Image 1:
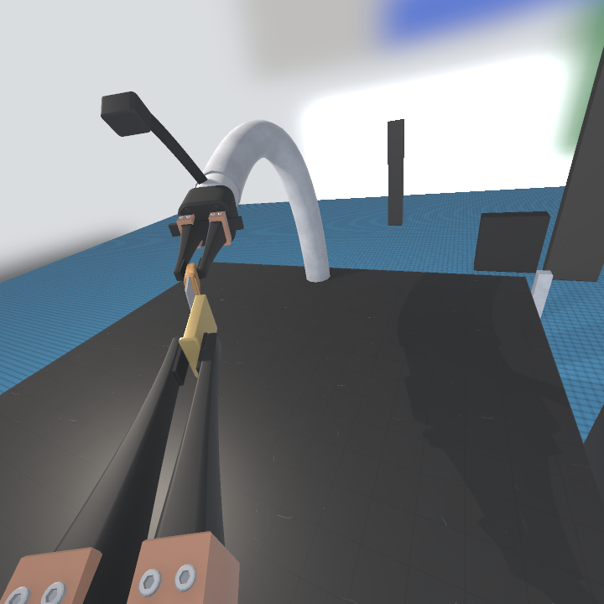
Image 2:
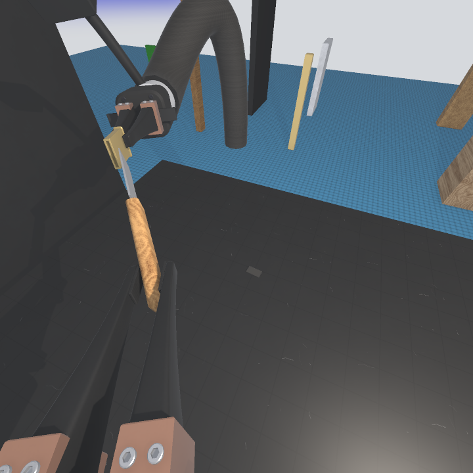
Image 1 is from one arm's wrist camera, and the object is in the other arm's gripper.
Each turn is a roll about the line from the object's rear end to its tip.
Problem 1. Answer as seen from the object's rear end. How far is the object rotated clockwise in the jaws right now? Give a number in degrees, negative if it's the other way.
3

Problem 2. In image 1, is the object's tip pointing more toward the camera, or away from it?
toward

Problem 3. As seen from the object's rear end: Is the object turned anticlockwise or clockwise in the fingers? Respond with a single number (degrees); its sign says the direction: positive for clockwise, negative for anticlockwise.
3
